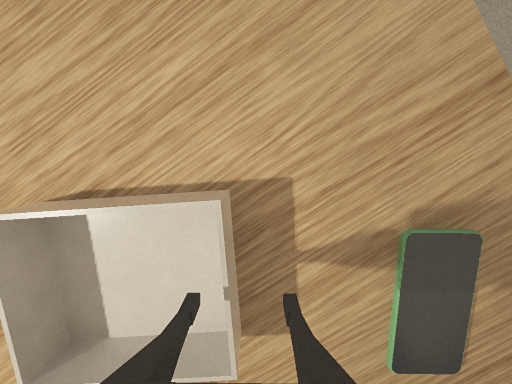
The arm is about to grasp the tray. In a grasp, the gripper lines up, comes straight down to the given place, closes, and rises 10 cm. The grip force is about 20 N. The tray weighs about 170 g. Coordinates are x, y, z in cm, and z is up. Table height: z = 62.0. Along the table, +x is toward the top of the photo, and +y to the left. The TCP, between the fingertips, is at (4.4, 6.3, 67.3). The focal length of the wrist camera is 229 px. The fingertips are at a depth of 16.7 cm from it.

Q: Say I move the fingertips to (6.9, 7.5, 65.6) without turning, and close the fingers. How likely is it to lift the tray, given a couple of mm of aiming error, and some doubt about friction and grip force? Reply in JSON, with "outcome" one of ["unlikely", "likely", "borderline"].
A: {"outcome": "likely"}
